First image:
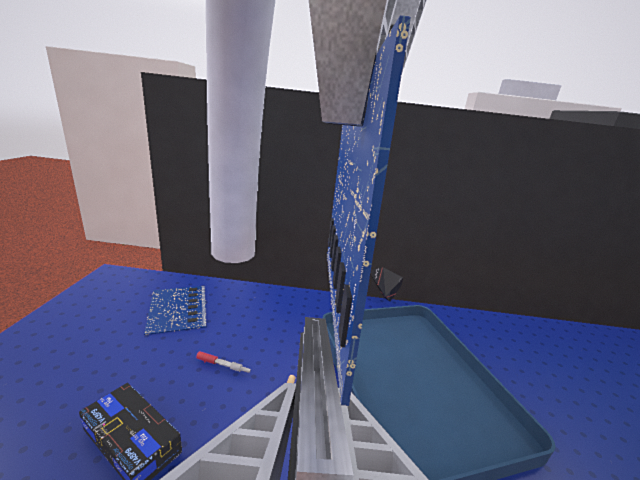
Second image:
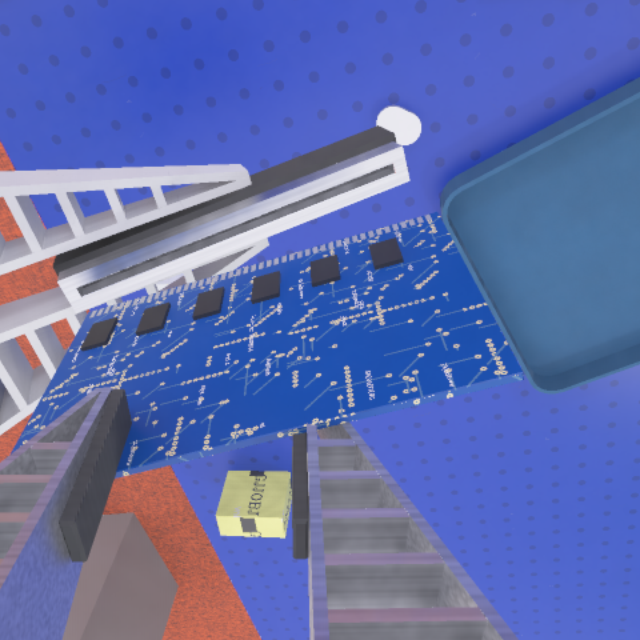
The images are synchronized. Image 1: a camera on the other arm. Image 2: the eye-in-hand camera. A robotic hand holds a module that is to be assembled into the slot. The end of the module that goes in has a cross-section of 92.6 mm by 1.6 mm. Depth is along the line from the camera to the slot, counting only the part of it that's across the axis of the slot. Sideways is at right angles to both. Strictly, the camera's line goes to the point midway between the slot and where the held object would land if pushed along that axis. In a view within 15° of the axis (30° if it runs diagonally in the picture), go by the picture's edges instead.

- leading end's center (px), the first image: [333, 300]
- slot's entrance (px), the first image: [317, 358]
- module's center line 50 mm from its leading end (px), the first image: [353, 145]
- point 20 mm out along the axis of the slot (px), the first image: [323, 300]
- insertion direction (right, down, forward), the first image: [-0.09, 0.99, 0.04]
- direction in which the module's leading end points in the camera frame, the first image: [-0.10, 0.95, 0.28]
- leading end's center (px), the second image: [256, 266]
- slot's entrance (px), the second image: [239, 229]
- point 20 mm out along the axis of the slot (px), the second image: [251, 254]
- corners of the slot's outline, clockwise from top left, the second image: [81, 286], [389, 165], [391, 174], [86, 295]
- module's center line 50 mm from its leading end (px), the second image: [242, 385]
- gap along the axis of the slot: 20 mm
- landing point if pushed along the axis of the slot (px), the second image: [243, 240]
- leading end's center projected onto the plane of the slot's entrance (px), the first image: [327, 359]

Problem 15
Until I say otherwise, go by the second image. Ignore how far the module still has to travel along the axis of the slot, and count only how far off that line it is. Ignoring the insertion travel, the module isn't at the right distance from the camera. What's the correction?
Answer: Bring it closer to the camera.

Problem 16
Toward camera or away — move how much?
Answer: 3 mm toward the camera.

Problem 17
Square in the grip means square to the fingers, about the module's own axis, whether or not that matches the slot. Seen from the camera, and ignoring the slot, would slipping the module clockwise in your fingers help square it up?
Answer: Yes

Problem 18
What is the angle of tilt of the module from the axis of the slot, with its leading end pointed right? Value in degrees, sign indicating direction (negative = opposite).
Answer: +14

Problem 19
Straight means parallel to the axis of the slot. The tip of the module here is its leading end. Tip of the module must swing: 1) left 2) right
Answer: 1

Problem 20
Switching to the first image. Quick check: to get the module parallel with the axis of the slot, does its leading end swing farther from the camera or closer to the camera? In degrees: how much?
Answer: closer, 14°

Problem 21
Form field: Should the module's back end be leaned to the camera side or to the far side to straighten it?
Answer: The back end should be leaned 14° to the far side.
